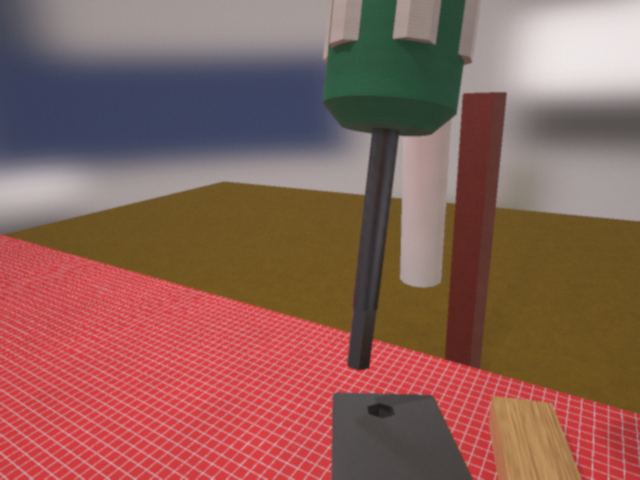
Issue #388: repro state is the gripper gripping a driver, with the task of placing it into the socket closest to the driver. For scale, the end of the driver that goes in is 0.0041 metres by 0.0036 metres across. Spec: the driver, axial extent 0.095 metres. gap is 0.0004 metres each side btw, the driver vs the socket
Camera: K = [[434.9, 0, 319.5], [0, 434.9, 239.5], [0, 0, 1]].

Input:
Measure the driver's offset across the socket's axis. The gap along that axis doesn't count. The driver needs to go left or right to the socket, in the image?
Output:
Right
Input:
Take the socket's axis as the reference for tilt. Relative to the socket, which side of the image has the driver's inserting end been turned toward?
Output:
Left
